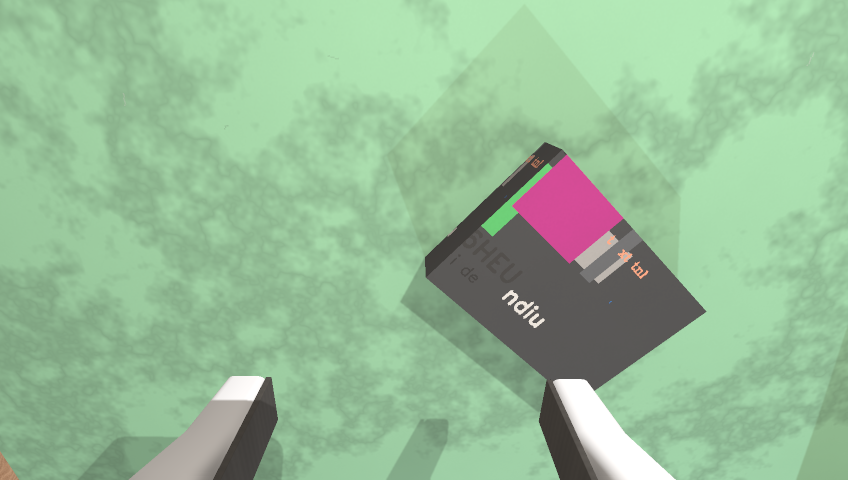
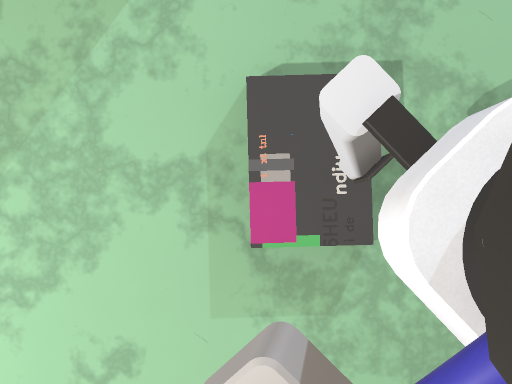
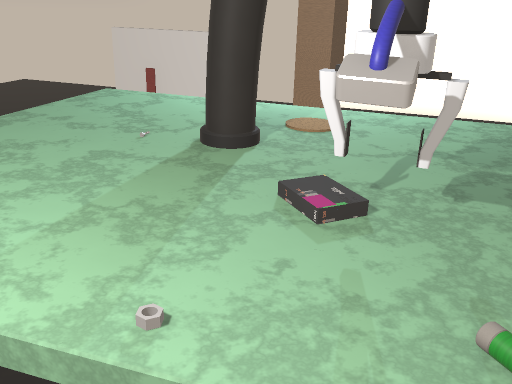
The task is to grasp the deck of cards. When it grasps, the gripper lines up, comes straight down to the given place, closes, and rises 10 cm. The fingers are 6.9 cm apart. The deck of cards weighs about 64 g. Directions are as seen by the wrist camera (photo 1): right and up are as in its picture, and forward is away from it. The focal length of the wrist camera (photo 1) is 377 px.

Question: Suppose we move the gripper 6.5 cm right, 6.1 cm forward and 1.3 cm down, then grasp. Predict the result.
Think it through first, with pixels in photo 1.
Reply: Open fingertips: (489, 367) and (652, 369)
Their height above the table: 0.5 cm
Way in: clear.
The fingers overlap it by 1.2 cm from their tips.
They meet a corner or a slope.
That's too steep for friction to hold.
Answer: It slips out as the fingers close.
